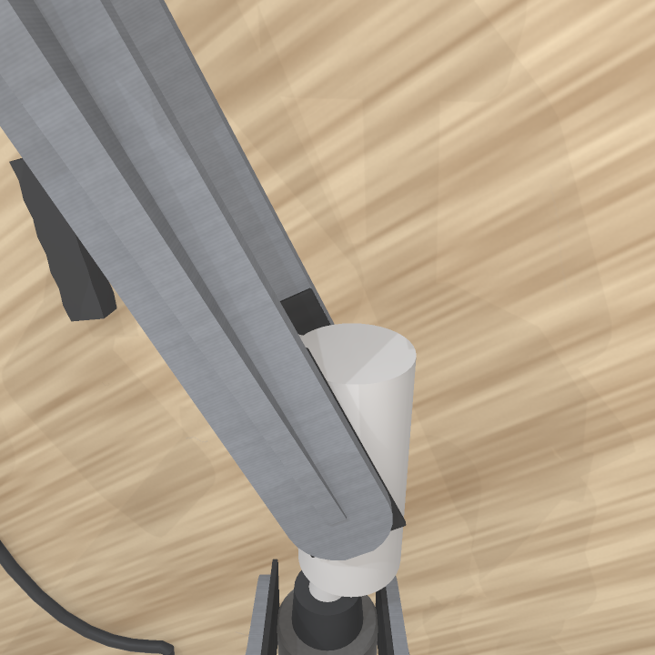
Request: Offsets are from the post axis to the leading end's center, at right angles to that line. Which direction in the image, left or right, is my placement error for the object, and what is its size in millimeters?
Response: Right, 4 mm
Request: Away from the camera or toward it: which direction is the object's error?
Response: Toward the camera.
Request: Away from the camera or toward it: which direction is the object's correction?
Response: Away from the camera.
